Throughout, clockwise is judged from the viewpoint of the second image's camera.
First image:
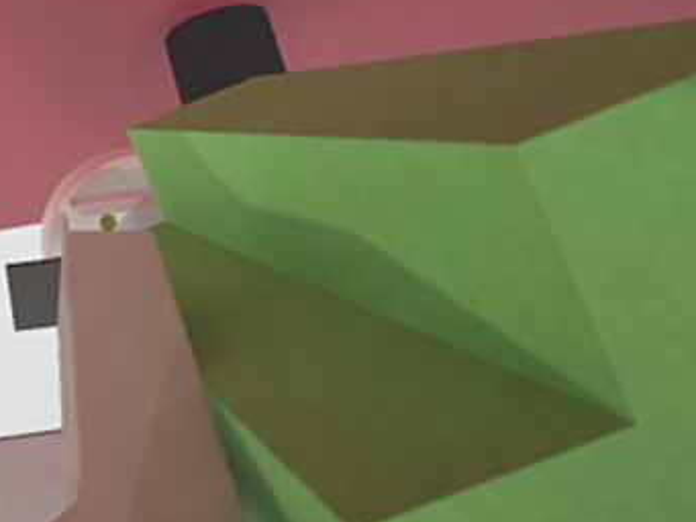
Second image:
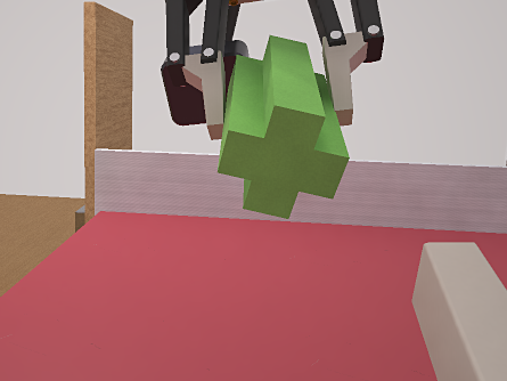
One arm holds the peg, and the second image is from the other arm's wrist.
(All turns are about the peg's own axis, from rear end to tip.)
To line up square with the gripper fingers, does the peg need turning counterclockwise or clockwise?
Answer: counterclockwise

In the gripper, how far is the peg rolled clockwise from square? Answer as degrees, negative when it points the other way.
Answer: 21
